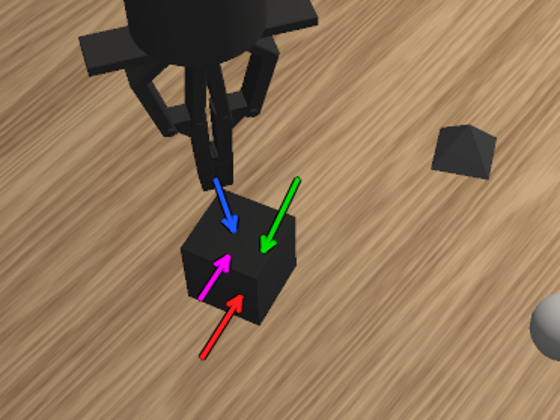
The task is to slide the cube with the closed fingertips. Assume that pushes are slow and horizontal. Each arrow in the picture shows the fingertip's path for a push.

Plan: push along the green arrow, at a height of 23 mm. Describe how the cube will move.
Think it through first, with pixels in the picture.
The push goes from (297, 179) to (263, 250).
In the picture, it goes mostly down.
The center of mass is at (240, 257).
The push's line passes right of the center of mass.
Pushing down, right of the center of mass, turns it clockwise.
Answer: It slides, and turns clockwise by about 20° (seen from above).
